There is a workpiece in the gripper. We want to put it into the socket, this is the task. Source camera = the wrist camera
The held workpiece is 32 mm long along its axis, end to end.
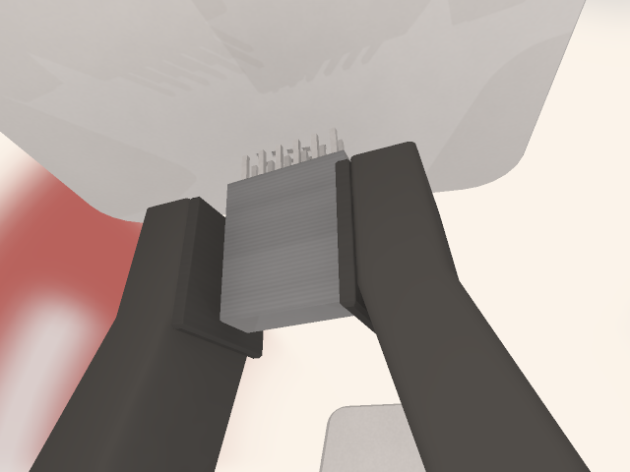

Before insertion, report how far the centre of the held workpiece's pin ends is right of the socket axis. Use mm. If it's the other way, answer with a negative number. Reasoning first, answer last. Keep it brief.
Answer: Tip at [292, 149], socket at [300, 155]
Gap along the axis ≈ 10.0 mm
Pushed straight in, it lands at [292, 108]
Its miss has a component of 8.0 px left
Scale that way ≈ 4.76 px/mm
Offset = 8.0 / 4.76 = 1.7 mm
Answer: -1.7
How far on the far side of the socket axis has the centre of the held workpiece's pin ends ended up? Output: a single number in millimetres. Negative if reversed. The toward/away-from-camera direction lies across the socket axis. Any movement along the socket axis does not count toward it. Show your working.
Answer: Tip at [292, 149], socket at [300, 155]
Gap along the axis ≈ 10.0 mm
Pushed straight in, it lands at [292, 108]
Its miss has a component of 46.7 px towards the camera
Scale that way ≈ 3.14 px/mm
Offset = 46.7 / 3.14 = 14.9 mm
Answer: -14.9
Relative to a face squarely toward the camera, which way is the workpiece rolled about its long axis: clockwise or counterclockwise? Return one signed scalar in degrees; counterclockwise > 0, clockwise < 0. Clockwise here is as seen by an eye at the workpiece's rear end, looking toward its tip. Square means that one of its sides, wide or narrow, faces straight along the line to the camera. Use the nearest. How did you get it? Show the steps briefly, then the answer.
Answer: Across its tip, its midline runs from [248, 162] to [339, 134]
Square to the camera, that would run from [241, 150] to [342, 148]
So it's rolled about 24° counterclockwise
Answer: 24
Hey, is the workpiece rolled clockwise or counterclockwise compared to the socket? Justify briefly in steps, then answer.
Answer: Across its tip, its midline runs from [248, 162] to [339, 134]
Matched to the socket, that would run from [243, 156] to [341, 142]
So it's rolled about 13° counterclockwise
Answer: Counterclockwise
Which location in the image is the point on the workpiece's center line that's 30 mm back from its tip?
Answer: [296, 305]
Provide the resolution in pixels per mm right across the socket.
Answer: 4.4
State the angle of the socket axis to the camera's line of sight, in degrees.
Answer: 53 deg
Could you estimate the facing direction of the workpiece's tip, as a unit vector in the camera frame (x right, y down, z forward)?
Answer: [-0.04, -0.88, 0.47]
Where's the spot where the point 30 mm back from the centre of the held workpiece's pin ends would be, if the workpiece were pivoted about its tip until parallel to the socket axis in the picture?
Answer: [290, 306]
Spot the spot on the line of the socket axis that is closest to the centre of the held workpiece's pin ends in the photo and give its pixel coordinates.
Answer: [300, 193]
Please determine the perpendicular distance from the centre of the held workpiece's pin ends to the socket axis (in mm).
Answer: 15.0 mm
